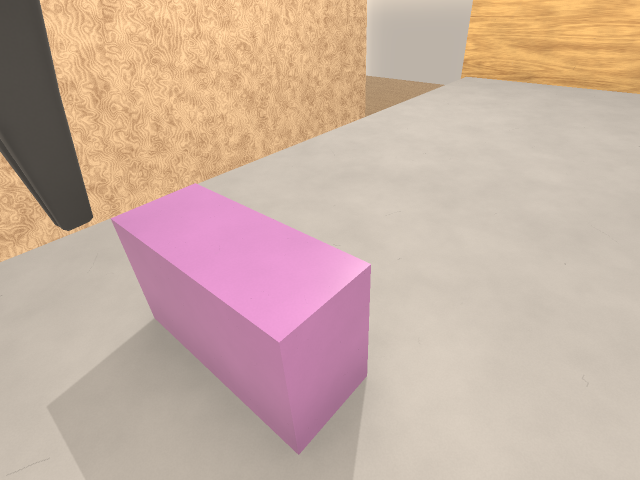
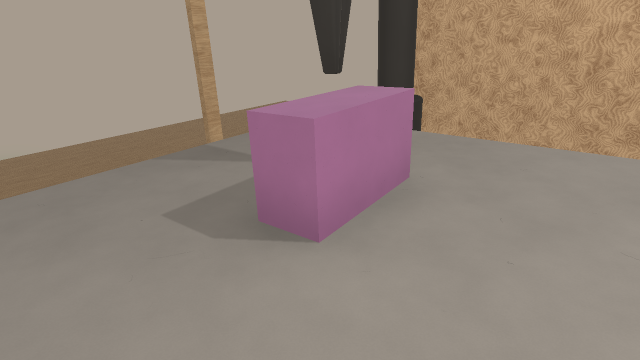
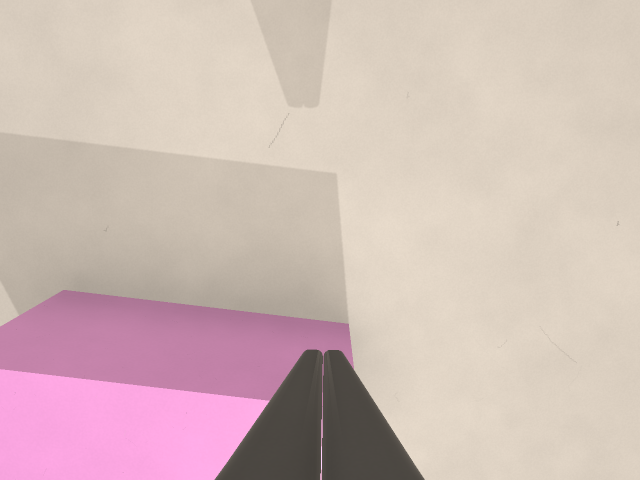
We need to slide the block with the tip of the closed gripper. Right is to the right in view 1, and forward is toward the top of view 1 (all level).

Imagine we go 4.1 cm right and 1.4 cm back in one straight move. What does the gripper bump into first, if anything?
Nothing
